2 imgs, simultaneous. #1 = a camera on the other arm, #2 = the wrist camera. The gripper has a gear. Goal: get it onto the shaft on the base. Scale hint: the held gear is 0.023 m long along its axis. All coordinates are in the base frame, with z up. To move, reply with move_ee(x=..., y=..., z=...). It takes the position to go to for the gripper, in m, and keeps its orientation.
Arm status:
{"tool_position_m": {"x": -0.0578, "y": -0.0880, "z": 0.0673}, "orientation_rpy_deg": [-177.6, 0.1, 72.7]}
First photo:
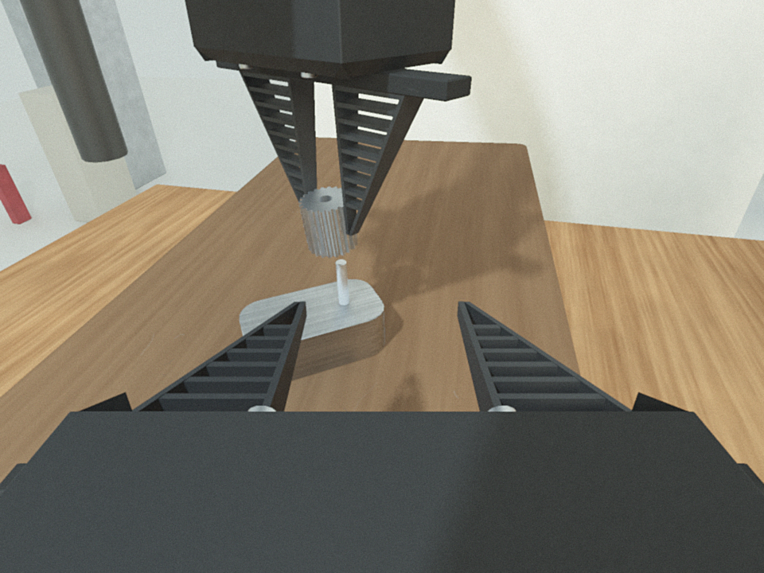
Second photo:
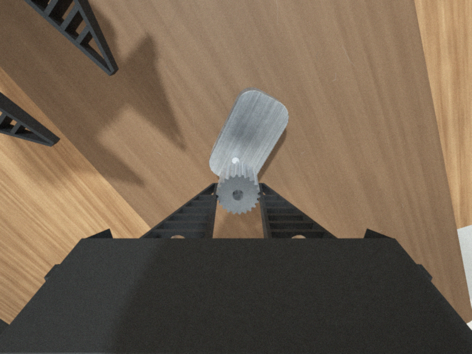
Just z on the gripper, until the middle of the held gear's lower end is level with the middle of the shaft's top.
move_ee(x=-0.0578, y=-0.0880, z=0.0575)
